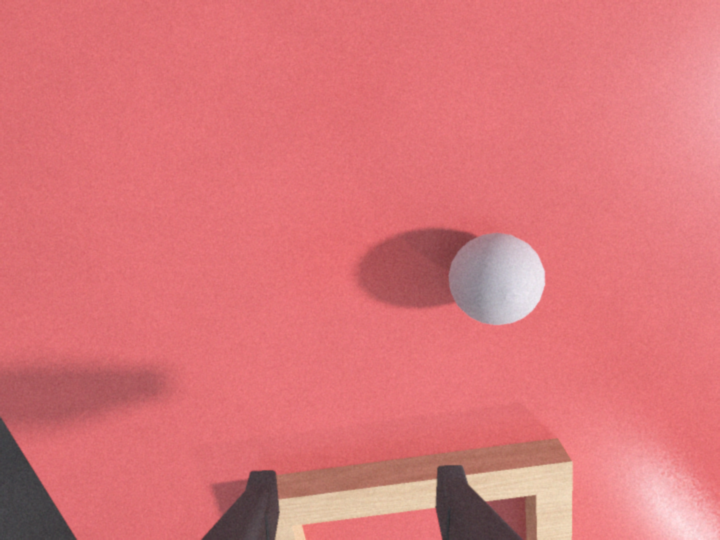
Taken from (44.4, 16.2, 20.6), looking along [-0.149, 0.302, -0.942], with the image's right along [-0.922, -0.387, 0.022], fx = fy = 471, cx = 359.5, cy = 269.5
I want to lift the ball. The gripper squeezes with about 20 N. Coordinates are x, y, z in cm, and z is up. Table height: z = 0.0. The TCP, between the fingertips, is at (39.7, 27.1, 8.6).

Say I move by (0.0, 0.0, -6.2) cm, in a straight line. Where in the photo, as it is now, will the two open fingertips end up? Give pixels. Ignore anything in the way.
(297, 384) and (412, 381)

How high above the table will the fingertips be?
2.5 cm

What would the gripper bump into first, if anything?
Nothing

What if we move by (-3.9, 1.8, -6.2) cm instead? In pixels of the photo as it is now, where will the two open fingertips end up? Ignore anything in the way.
(362, 441) and (470, 438)

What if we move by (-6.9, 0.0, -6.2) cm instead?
(436, 431) and (544, 428)

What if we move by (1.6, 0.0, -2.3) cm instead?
(246, 430) and (386, 426)

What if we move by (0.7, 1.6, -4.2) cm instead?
(262, 436) and (385, 432)
